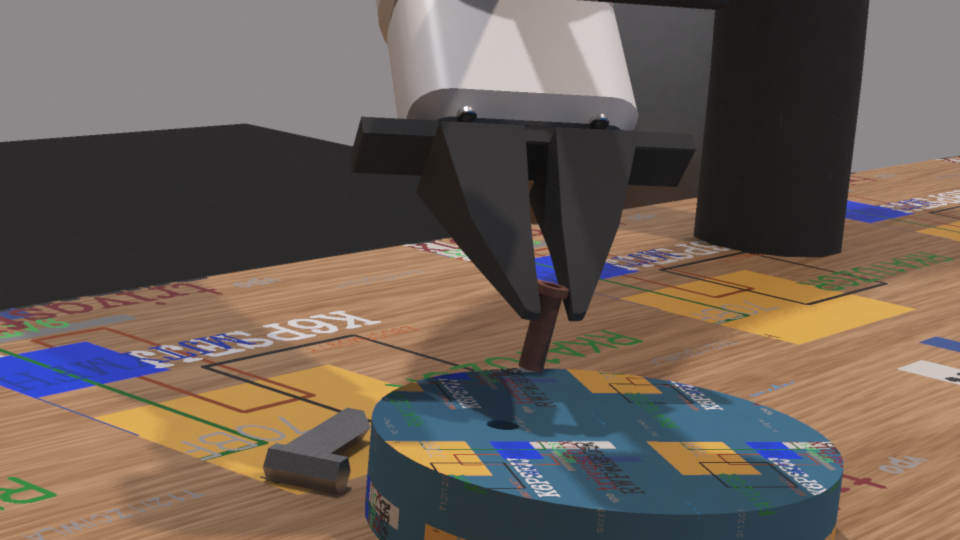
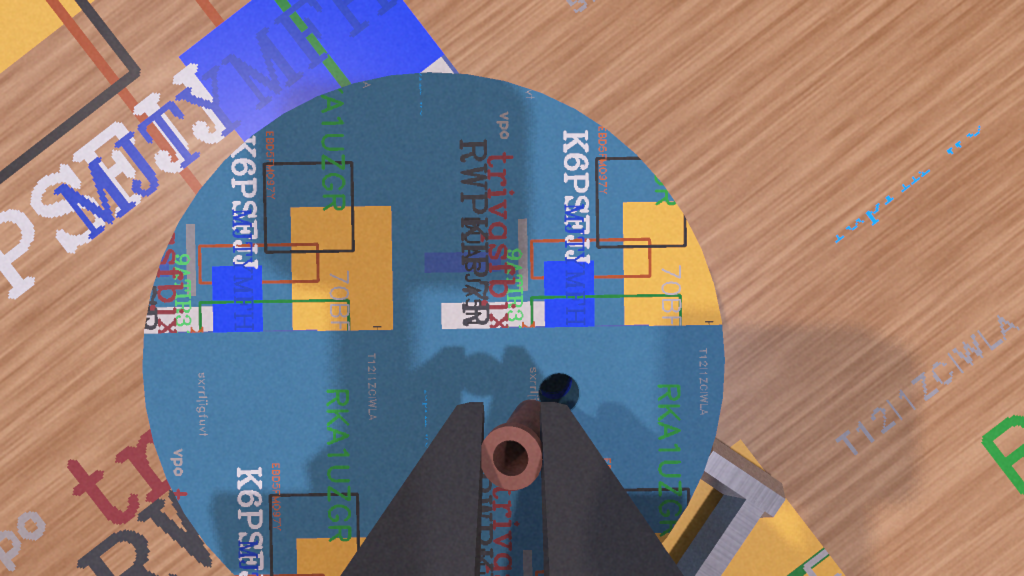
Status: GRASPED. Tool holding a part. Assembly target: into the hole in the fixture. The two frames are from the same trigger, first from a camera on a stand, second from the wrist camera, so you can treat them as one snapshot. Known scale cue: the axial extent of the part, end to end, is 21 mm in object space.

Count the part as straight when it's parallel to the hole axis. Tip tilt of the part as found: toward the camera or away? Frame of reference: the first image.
As found, the tip is tilted 3.0° toward the camera.
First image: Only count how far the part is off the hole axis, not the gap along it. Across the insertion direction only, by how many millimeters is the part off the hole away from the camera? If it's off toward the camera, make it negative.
+2.8 mm
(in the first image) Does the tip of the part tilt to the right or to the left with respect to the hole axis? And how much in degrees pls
9.1° left
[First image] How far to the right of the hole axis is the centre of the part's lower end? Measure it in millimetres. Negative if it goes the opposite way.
5.3
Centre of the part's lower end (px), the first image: (530, 368)
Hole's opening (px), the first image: (502, 424)
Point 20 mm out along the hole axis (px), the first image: (510, 343)
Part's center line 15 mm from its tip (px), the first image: (546, 308)
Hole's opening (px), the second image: (559, 393)
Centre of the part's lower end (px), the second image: (531, 417)
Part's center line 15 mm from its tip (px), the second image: (517, 444)
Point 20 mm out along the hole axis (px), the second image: (570, 420)
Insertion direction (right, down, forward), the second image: [0.00, -0.01, 1.00]
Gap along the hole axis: 13.8 mm
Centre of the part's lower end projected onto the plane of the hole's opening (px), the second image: (528, 399)
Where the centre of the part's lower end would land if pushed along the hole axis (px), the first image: (525, 423)
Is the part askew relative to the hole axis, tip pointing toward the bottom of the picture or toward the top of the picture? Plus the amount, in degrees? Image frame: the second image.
0.1° up
